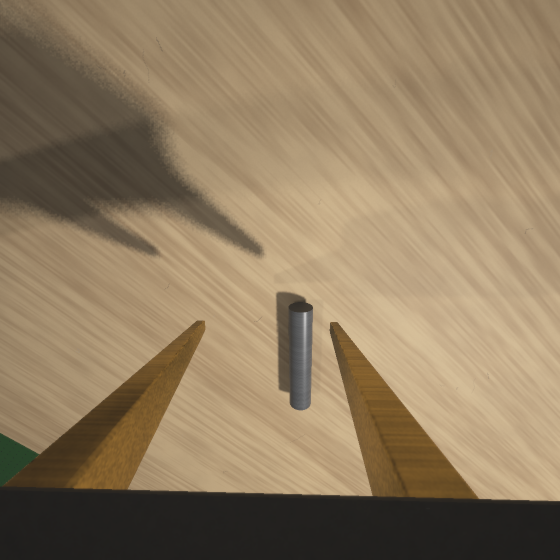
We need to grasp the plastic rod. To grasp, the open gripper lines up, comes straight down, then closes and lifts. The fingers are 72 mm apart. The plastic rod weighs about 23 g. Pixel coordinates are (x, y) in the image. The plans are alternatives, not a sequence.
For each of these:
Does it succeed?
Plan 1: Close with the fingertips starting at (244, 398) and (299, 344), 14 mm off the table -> No
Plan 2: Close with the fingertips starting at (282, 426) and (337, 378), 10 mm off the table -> No
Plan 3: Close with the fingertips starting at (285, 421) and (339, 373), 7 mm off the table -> No
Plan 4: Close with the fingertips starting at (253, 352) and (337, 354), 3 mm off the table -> Yes
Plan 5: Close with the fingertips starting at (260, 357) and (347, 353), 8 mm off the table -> Yes
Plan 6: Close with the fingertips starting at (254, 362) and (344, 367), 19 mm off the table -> No
